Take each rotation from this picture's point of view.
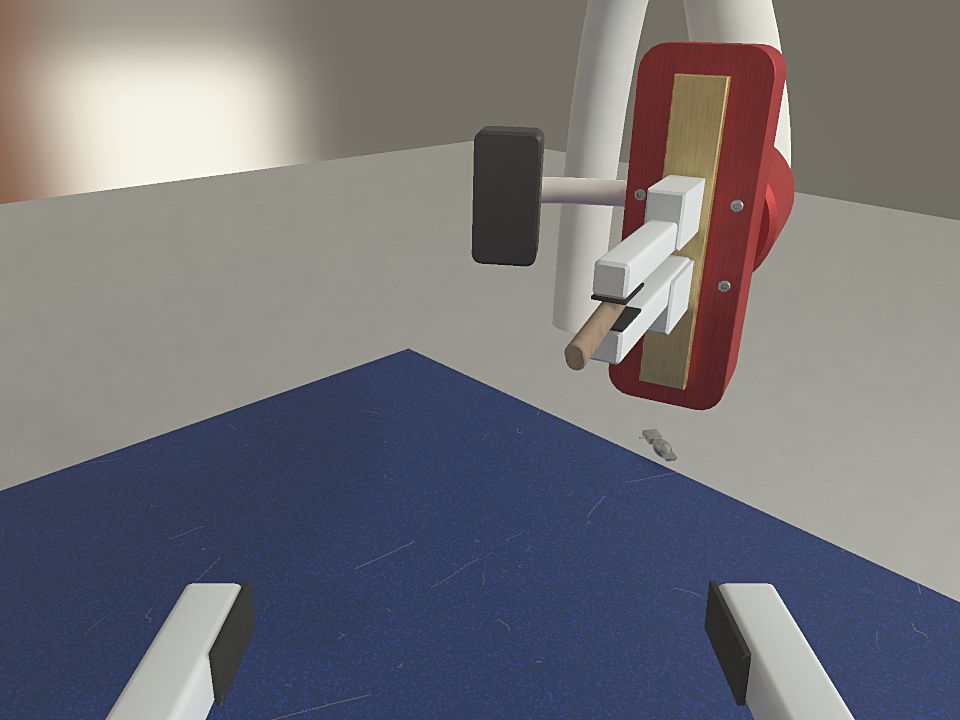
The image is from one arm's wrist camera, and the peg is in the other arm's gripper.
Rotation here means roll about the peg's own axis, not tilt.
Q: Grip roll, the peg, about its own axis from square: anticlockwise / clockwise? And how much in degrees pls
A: anticlockwise, 16 degrees
